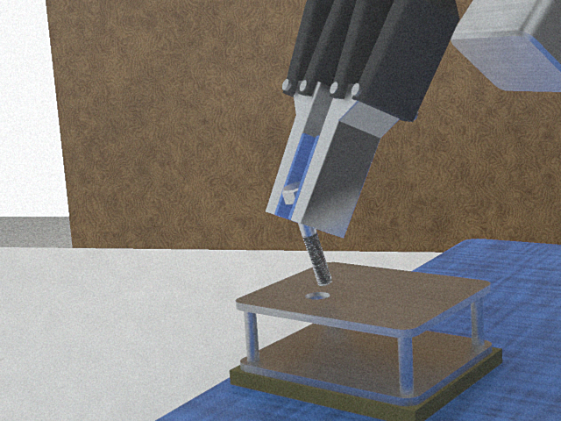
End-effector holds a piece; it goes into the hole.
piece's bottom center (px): (325, 282)
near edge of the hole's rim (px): (317, 298)
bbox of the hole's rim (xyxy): [307, 293, 326, 298]
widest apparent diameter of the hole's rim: 19 px
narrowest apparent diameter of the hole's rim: 5 px
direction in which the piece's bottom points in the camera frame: [0.30, 0.90, 0.31]
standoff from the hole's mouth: 5.9 mm
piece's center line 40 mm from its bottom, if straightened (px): (319, 181)
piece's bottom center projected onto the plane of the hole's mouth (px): (326, 297)
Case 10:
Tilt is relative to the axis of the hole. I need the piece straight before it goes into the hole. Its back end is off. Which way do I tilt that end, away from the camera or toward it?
Away from the camera.
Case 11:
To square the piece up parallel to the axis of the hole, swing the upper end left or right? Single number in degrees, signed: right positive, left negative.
14
